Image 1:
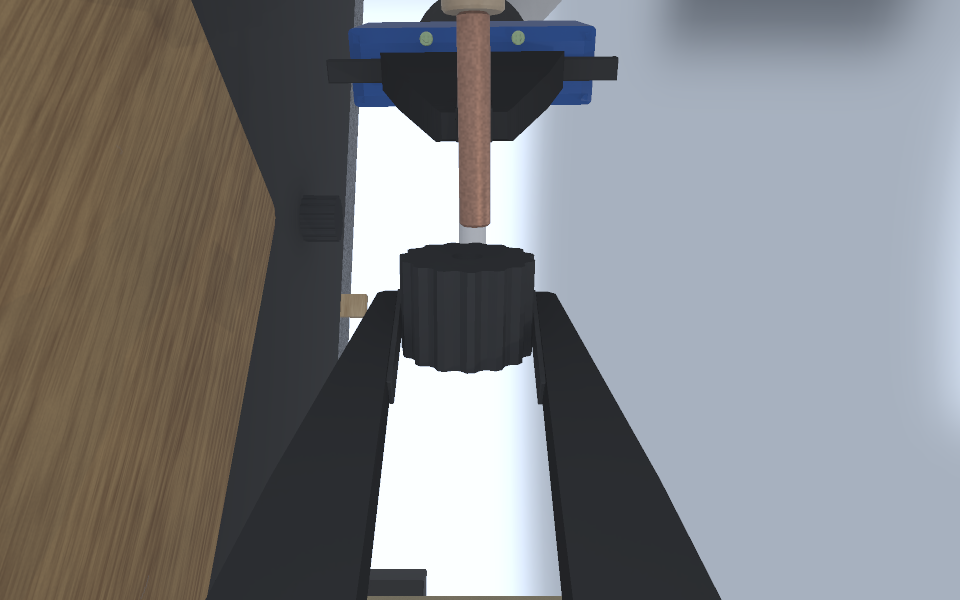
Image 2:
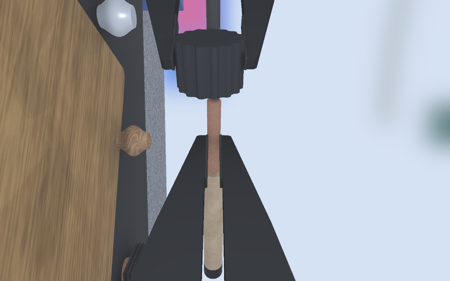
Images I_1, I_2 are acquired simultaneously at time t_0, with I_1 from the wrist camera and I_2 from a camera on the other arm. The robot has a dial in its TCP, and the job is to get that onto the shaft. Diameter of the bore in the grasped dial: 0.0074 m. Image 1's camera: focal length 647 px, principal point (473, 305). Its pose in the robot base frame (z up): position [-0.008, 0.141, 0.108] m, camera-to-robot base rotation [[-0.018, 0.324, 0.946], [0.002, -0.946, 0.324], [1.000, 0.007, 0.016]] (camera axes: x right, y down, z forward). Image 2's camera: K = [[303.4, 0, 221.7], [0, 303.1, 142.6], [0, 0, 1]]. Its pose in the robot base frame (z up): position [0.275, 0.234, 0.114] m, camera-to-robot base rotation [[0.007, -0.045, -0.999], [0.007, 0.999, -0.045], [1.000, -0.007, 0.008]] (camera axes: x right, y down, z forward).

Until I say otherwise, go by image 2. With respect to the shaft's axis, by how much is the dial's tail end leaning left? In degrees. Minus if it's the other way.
1
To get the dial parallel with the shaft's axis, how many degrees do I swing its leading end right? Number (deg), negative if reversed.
-1
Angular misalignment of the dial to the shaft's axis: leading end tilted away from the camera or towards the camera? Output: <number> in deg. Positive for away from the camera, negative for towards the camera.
0
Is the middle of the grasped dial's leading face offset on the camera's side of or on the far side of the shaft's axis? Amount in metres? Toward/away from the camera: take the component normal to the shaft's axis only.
Far side, 0.0003 m
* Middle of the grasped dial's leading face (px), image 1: (467, 256)
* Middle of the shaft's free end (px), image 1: (475, 225)
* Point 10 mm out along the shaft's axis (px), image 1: (475, 267)
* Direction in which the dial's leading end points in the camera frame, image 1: [0.01, -0.96, -0.30]
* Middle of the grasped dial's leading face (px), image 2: (210, 85)
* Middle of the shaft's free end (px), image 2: (214, 99)
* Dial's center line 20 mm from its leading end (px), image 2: (209, 43)
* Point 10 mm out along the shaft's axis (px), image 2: (214, 80)
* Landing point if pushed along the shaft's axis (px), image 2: (210, 99)
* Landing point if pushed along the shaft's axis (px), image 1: (466, 225)
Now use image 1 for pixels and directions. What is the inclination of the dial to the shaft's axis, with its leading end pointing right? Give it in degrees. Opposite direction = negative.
1
